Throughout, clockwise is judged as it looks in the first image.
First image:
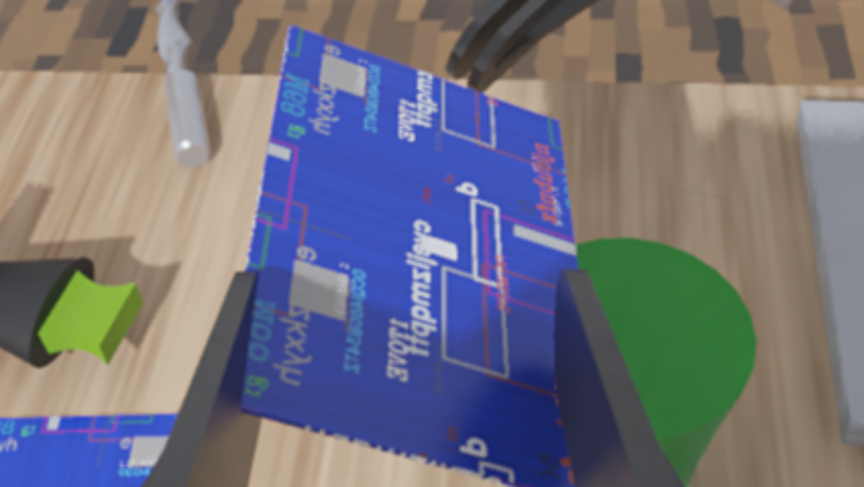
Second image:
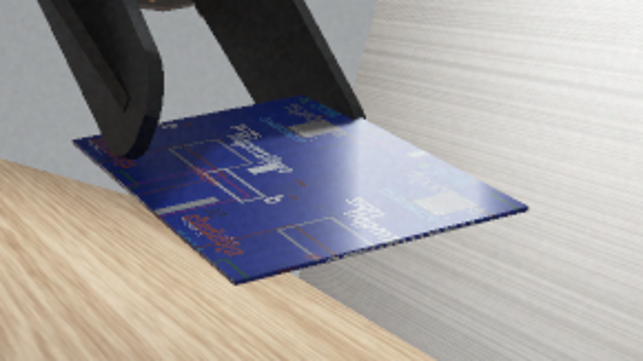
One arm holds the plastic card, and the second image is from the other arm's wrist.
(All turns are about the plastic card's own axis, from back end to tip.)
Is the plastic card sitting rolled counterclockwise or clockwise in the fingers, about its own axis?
clockwise

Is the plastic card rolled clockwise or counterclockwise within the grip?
clockwise
